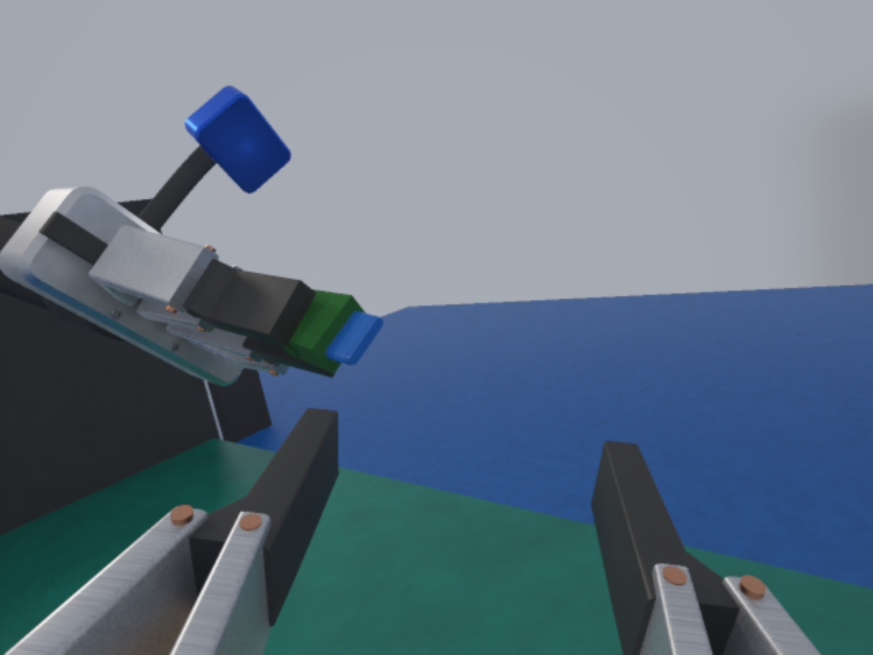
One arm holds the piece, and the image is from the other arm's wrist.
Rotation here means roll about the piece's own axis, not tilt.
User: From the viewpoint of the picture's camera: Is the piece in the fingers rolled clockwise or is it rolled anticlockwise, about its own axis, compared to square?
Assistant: Clockwise
